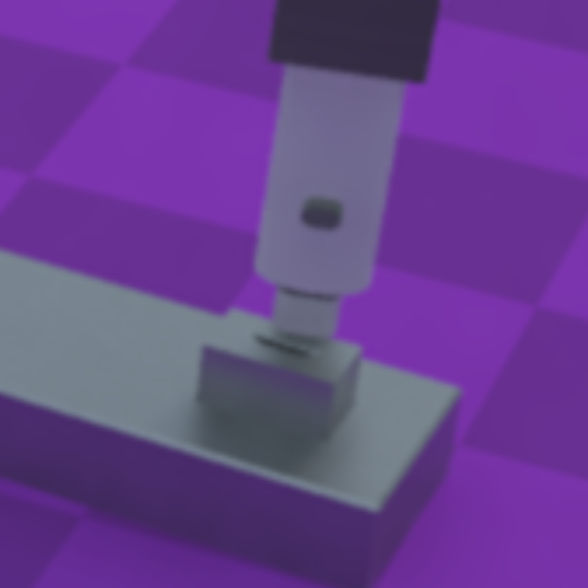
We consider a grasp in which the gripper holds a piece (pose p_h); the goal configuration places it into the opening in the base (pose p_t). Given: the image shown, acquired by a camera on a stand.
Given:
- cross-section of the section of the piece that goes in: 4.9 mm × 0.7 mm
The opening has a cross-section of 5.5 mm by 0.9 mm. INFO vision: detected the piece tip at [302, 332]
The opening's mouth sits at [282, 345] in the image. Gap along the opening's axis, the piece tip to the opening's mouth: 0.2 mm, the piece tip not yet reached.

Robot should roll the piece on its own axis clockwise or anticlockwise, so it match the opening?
clockwise
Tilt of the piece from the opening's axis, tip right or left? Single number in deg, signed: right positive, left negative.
-2
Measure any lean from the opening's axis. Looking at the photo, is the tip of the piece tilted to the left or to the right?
To the left.
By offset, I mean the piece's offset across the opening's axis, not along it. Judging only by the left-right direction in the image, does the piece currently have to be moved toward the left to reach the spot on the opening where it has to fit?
Yes
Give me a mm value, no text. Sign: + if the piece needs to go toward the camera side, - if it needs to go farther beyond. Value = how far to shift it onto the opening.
1.9
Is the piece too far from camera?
Yes
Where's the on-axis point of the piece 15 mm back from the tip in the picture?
[330, 164]
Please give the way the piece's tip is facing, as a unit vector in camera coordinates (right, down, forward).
[-0.05, 0.81, 0.59]
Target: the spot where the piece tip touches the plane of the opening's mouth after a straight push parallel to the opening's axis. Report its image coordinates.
[302, 334]
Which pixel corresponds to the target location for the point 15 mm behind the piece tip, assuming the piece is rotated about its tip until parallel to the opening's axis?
[325, 162]
